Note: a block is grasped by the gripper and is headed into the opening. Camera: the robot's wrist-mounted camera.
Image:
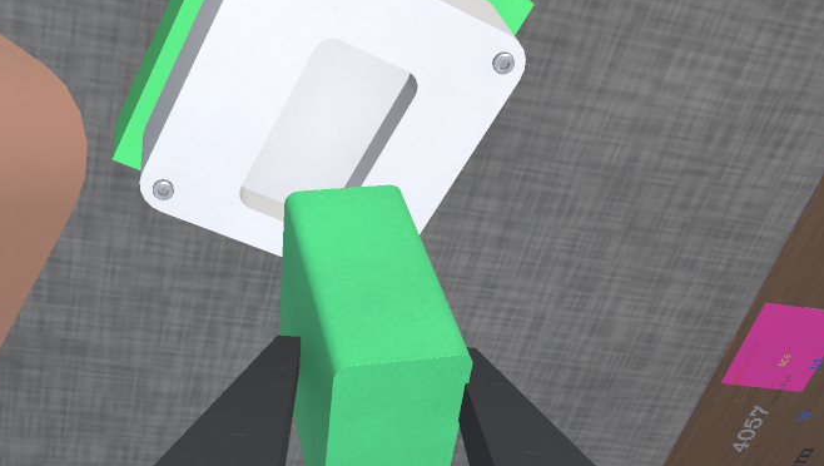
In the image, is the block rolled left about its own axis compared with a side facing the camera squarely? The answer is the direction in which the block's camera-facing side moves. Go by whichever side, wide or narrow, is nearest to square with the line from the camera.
No

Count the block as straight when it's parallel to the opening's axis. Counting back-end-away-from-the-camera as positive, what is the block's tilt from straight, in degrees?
8 degrees

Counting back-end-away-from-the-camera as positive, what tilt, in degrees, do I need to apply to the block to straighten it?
-8 degrees

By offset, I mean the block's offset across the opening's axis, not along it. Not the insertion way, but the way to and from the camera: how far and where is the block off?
3.5 mm too far from the camera

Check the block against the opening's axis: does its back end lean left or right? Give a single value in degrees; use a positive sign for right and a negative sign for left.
3

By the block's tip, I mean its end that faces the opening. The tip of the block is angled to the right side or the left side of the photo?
It is angled to the left side.

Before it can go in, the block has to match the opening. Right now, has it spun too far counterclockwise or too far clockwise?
counterclockwise
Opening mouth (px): (326, 142)
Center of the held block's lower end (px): (336, 275)
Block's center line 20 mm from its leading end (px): (361, 354)
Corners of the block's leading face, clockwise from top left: (284, 191), (402, 183), (380, 347), (278, 357)
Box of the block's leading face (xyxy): [278, 183, 402, 357]
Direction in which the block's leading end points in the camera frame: [-0.20, -0.66, 0.73]
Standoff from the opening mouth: 44.2 mm
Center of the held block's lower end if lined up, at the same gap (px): (354, 255)
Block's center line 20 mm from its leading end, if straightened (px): (351, 344)
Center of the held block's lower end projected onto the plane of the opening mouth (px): (311, 160)
